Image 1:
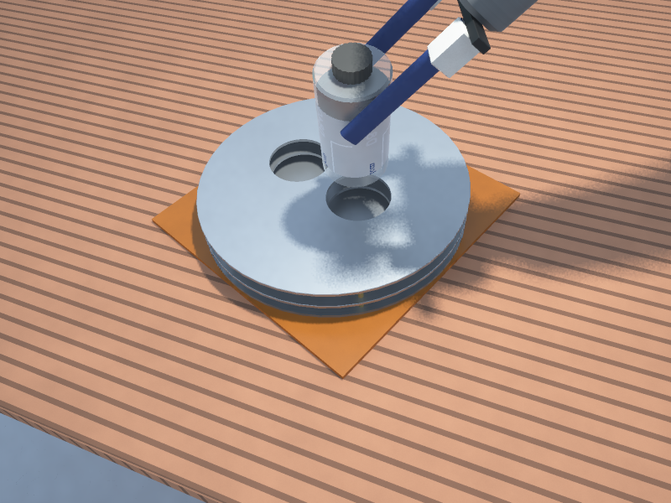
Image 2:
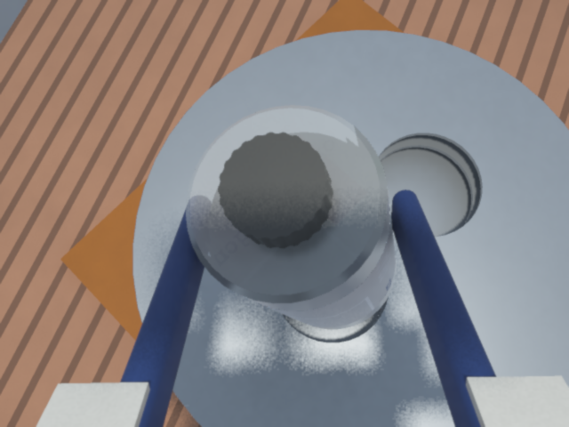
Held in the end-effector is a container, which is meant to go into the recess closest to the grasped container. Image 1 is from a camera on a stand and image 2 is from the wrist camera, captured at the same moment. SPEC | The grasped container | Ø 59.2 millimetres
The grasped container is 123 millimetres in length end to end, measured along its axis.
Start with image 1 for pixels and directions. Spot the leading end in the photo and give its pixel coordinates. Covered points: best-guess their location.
[355, 161]
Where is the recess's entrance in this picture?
[358, 196]
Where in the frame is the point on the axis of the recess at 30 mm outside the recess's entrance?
[357, 173]
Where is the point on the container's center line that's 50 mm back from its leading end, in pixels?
[354, 124]
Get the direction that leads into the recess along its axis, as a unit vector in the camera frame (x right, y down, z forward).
[0.07, 0.61, 0.79]
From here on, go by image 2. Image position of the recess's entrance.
[331, 284]
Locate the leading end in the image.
[332, 266]
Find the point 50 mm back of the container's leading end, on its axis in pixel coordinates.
[315, 243]
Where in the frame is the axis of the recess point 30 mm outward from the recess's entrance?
[333, 275]
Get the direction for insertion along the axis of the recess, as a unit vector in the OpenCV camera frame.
[0.04, 0.27, 0.96]
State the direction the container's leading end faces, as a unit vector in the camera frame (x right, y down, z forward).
[0.21, 0.26, 0.94]
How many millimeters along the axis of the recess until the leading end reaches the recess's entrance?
47.2 mm
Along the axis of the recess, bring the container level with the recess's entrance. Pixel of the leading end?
[328, 281]
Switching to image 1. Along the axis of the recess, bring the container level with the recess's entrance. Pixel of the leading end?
[357, 197]
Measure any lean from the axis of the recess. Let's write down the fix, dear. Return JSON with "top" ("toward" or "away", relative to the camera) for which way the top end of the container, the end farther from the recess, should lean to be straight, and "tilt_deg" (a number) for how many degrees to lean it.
{"top": "away", "tilt_deg": 10}
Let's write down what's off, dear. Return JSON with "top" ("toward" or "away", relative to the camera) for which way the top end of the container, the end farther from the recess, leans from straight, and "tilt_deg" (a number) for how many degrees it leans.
{"top": "toward", "tilt_deg": 10}
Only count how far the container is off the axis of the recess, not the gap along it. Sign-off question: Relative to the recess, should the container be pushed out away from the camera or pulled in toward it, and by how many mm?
Out away from the camera, 1.5 mm
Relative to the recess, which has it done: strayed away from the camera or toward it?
toward
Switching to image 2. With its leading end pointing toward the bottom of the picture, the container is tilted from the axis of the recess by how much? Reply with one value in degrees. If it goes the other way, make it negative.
0
